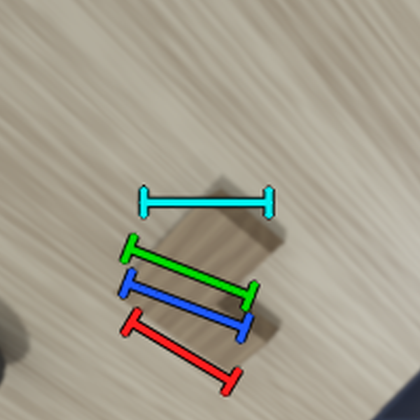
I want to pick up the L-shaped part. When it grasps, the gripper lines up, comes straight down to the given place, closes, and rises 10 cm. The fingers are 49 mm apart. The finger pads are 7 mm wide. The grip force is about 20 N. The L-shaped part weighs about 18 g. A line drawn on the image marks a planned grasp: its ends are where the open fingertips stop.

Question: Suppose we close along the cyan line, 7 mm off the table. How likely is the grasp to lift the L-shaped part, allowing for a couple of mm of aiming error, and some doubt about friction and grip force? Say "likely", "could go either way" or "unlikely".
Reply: unlikely
